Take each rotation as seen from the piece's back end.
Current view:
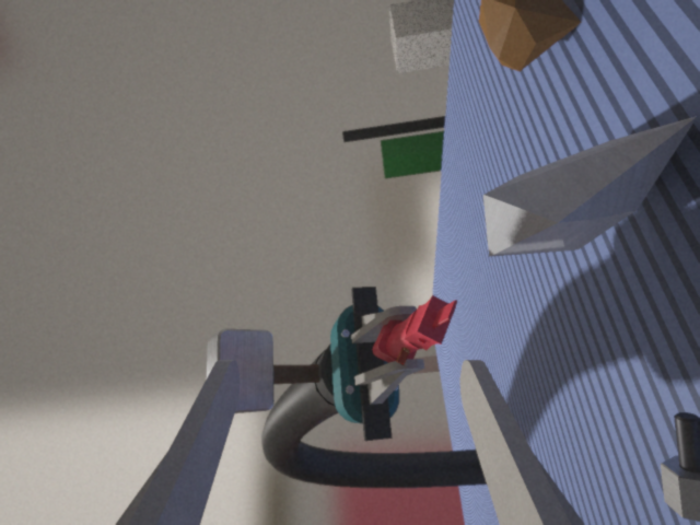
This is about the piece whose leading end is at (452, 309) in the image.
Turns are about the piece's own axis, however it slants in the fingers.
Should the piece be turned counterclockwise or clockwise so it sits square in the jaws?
clockwise
